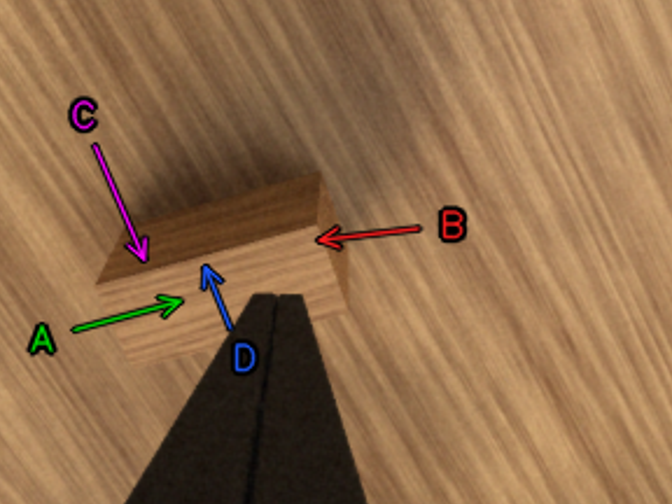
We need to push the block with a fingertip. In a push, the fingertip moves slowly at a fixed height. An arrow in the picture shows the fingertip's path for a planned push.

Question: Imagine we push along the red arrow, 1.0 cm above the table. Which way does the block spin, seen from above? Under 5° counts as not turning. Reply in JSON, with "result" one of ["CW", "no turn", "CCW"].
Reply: {"result": "no turn"}
